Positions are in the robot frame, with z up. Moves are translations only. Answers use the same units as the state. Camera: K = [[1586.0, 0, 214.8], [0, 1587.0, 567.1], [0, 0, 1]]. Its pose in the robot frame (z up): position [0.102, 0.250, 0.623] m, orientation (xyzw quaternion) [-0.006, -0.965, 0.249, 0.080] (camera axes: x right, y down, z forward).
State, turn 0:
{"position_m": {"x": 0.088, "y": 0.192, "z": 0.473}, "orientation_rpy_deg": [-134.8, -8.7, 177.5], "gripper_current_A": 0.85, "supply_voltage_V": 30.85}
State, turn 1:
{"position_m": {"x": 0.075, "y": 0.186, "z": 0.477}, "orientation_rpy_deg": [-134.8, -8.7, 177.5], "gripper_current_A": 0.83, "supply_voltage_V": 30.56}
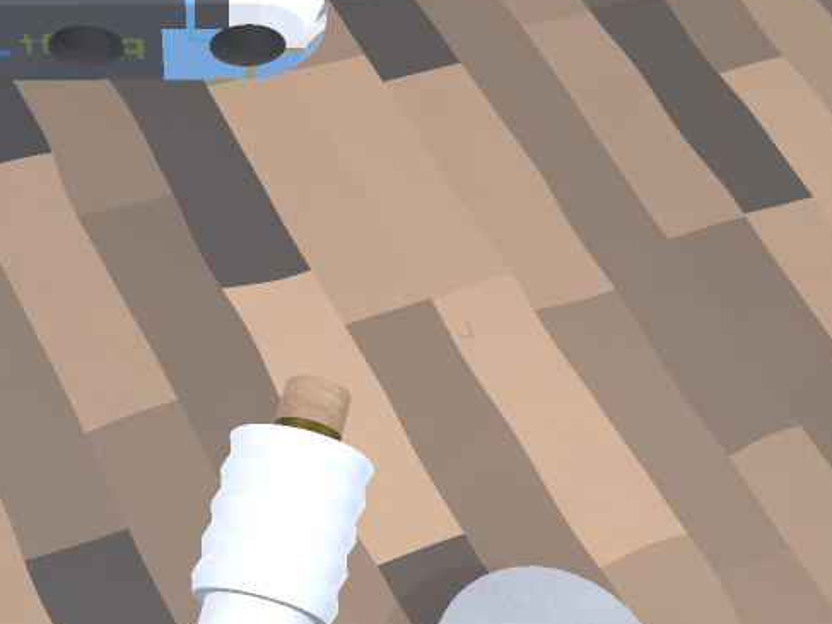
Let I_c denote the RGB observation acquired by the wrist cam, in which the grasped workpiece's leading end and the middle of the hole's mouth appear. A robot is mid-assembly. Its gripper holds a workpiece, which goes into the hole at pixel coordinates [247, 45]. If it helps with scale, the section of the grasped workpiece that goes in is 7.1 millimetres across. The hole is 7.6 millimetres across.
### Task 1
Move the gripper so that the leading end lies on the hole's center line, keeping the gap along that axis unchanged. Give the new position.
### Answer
{"x": 0.082, "y": 0.186, "z": 0.476}
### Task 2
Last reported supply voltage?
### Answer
30.56 V
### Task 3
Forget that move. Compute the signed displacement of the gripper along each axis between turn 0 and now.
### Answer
{"x": -0.013, "y": -0.006, "z": 0.004}
